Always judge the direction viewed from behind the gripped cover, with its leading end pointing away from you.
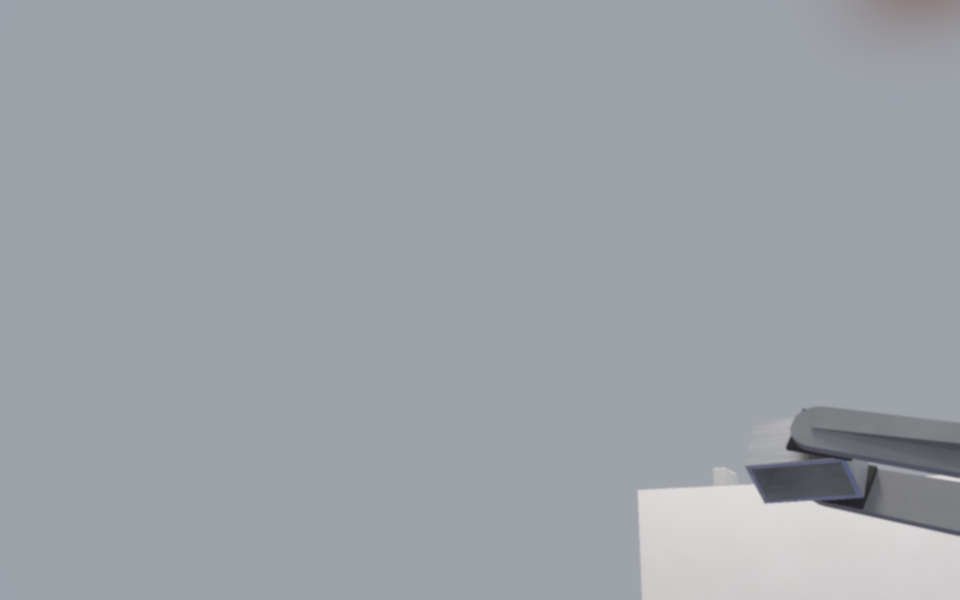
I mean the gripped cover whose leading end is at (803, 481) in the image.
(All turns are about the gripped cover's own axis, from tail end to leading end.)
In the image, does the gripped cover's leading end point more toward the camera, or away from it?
toward
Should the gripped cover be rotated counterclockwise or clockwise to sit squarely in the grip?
counterclockwise
